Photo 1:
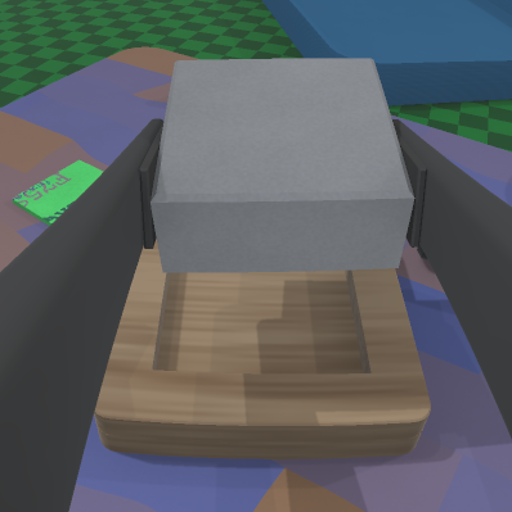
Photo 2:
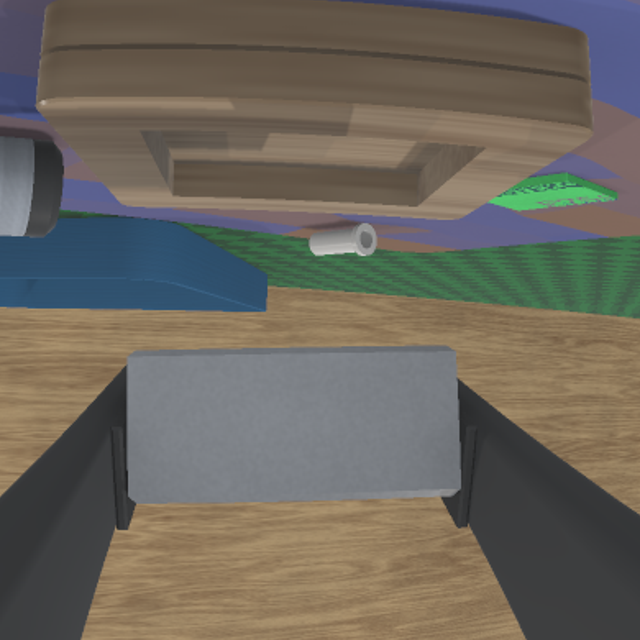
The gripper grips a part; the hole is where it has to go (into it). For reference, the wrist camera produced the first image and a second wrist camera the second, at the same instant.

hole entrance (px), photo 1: (260, 298)
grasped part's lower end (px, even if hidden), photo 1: (277, 193)
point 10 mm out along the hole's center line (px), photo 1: (262, 267)
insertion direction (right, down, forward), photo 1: [-0.04, 0.87, 0.49]
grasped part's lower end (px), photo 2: (285, 368)
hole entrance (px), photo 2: (304, 173)
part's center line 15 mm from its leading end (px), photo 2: (287, 461)
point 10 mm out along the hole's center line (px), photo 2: (302, 232)
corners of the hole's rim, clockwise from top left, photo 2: (139, 130), (486, 147), (417, 206), (172, 196)
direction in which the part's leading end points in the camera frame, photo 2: [-0.02, -0.99, 0.11]
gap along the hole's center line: 32.1 mm
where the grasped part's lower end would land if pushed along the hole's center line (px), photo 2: (292, 171)
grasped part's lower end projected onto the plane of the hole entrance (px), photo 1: (269, 301)

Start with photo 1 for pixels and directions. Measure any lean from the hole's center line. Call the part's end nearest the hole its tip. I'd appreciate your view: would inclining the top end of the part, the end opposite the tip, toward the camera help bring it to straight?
No

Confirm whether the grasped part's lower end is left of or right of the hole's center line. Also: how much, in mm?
2.1 mm right

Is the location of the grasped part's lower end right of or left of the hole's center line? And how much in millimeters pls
2.1 mm right

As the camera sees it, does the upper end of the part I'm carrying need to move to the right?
Yes

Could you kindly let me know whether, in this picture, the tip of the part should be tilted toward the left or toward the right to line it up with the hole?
The tip should be tilted toward the left.

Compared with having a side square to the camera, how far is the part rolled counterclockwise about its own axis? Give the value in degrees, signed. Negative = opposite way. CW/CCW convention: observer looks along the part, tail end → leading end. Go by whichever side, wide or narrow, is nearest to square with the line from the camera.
3
